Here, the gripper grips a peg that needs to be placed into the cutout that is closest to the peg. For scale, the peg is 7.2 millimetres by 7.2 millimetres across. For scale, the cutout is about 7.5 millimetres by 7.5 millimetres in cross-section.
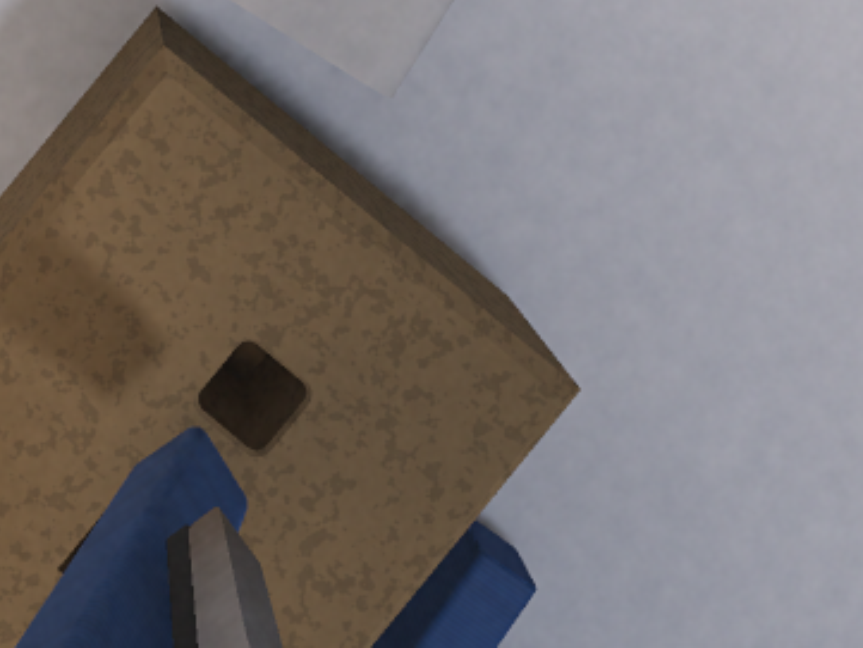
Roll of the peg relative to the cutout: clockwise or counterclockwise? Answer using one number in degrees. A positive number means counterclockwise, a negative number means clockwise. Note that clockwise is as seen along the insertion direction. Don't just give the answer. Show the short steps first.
Across its tip, its midline runs from (163, 444) to (216, 532)
Matched to the cutout, that would run from (155, 452) to (224, 524)
So it's rolled about 14° clockwise
=> -14
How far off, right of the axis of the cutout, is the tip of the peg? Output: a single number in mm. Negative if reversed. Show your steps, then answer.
Tip at (189, 488), cutout at (252, 397)
Gap along the axis ≈ 12.2 mm
Pushed straight in, it lands at (181, 409)
Its miss has a component of 72.5 px left
Scale that way ≈ 11.4 px/mm
Offset = 72.5 / 11.4 = 6.4 mm
=> -6.4
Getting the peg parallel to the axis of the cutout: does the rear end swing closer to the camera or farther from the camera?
farther
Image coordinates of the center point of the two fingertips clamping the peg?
(131, 602)
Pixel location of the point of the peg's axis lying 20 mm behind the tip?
(128, 606)
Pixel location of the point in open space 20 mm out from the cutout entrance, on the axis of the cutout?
(283, 535)
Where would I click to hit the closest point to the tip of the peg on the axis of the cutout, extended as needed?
(270, 475)
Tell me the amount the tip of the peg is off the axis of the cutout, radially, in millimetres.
6.4 mm
